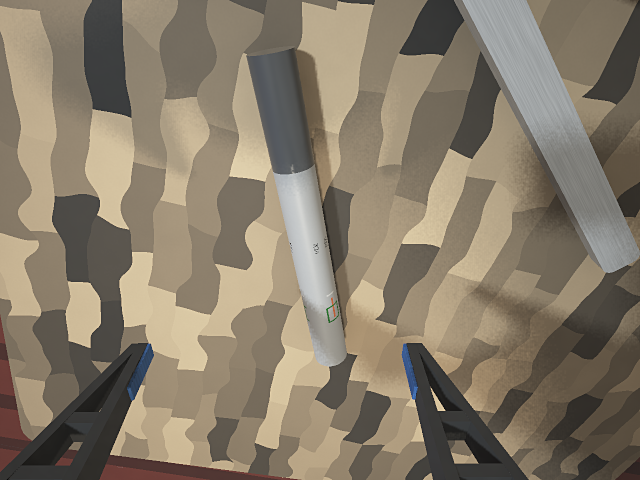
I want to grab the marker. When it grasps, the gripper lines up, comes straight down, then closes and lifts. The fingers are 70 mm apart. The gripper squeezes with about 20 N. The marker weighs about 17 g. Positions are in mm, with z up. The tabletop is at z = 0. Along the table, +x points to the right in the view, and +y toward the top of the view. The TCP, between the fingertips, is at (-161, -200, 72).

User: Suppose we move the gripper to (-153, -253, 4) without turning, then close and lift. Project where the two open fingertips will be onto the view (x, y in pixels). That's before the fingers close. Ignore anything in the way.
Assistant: (238, 325) and (381, 325)

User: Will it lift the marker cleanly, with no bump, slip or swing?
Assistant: Yes

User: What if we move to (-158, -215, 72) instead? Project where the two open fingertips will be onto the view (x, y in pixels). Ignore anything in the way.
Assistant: (172, 386) and (406, 385)

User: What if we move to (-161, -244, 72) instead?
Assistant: (180, 444) and (388, 443)
